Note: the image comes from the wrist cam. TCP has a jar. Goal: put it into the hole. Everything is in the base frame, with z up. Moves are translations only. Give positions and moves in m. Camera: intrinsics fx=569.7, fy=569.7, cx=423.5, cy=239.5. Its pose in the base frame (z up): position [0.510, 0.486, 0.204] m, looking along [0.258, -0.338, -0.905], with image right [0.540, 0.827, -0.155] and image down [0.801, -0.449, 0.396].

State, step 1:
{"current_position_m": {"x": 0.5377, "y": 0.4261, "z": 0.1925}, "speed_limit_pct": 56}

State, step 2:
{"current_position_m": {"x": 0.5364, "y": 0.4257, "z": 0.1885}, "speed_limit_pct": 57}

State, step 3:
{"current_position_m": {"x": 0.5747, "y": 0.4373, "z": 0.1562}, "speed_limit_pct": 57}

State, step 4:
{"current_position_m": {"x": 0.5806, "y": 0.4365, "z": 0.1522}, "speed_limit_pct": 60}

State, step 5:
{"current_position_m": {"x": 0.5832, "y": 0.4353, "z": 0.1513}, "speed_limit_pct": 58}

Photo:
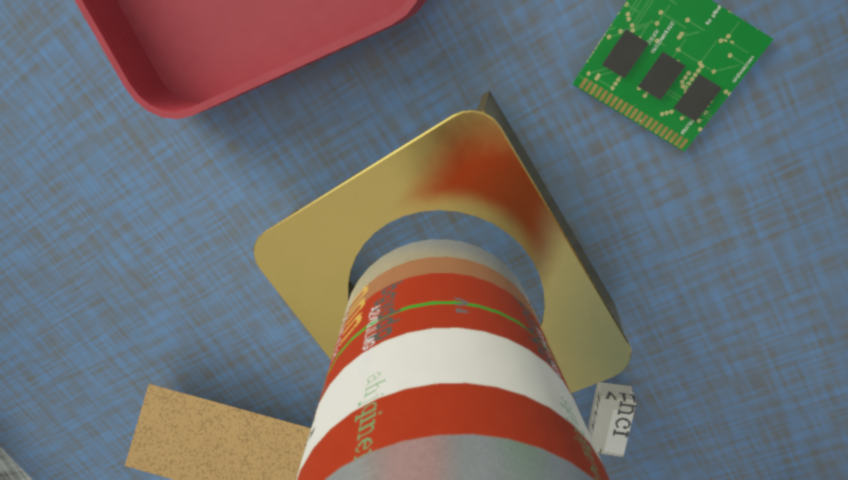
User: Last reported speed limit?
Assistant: 58%
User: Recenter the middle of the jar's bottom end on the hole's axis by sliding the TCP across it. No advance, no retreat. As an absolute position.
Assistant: {"x": 0.5816, "y": 0.4369, "z": 0.1513}
